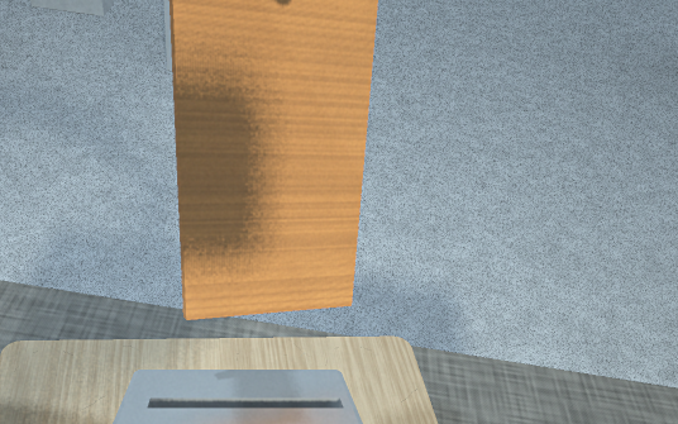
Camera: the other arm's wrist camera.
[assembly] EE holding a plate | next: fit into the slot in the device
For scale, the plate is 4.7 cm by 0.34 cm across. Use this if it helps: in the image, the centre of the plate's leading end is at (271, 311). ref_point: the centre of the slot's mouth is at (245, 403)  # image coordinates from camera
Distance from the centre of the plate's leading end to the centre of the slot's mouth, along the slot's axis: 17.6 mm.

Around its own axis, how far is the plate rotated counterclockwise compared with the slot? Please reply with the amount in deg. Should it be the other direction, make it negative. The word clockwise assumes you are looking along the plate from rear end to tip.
19

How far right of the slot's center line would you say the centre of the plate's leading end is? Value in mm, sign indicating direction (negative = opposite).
6.1

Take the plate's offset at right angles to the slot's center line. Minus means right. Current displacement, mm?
-6.1 mm

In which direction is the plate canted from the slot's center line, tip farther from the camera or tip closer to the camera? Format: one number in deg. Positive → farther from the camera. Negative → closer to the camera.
-6

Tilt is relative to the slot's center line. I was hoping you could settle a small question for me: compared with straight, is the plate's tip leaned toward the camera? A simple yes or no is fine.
Yes

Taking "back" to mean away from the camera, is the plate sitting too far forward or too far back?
too far back

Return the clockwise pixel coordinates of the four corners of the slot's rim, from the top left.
(150, 398), (340, 398), (343, 407), (147, 407)

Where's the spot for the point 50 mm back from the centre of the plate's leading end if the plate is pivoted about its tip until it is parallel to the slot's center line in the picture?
(278, 94)

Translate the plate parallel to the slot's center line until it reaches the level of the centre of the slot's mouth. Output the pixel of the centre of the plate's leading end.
(269, 370)

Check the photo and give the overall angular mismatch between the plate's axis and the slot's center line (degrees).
6°
